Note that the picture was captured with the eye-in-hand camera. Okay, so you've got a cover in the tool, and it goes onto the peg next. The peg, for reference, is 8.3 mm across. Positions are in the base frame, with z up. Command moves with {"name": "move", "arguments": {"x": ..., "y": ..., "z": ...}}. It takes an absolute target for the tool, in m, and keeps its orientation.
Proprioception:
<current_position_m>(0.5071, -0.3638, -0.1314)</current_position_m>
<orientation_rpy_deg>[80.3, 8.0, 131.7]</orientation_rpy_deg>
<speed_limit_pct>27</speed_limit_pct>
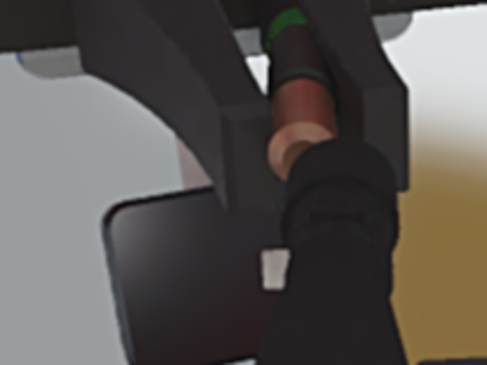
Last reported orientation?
[80.3, 8.0, 131.7]
